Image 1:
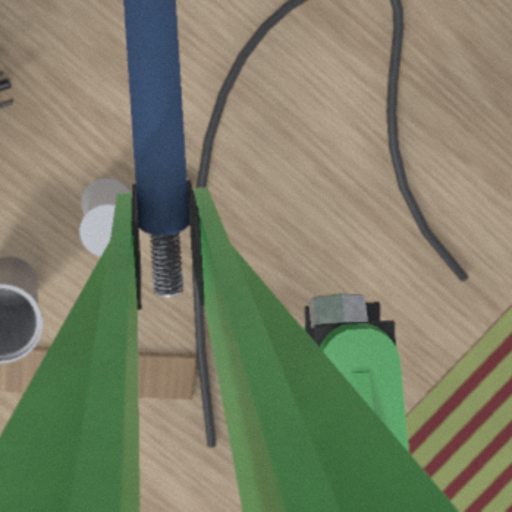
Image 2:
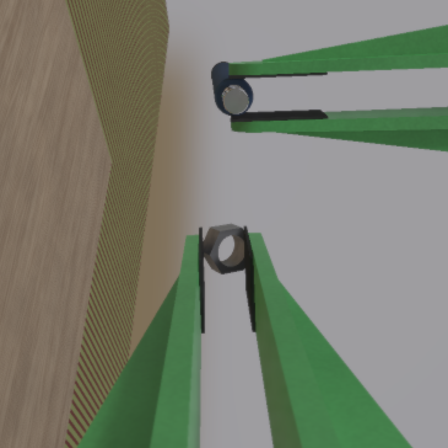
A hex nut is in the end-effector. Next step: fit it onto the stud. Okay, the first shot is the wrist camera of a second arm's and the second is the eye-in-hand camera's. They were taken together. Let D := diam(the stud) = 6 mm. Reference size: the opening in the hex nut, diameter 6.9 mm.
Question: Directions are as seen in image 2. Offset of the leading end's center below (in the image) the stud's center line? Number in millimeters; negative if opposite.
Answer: 32.1
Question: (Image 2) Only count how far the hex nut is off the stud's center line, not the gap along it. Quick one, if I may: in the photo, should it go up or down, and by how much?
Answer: Up, 32.1 mm
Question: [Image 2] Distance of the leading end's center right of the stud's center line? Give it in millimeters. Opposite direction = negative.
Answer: -3.3
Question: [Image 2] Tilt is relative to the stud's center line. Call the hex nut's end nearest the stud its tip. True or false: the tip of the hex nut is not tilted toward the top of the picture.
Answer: True
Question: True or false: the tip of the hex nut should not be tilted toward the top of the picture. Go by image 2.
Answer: False
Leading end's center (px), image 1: x=335, y=297
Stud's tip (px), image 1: x=168, y=292
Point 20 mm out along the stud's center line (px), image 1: x=175, y=395
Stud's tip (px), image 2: x=236, y=101
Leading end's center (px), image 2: x=220, y=245
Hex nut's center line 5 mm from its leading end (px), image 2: x=231, y=250
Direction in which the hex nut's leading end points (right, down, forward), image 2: [-0.44, -0.07, 0.90]
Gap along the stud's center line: 4.8 mm
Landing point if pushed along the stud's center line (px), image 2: x=220, y=239
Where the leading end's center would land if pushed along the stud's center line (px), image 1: x=334, y=272
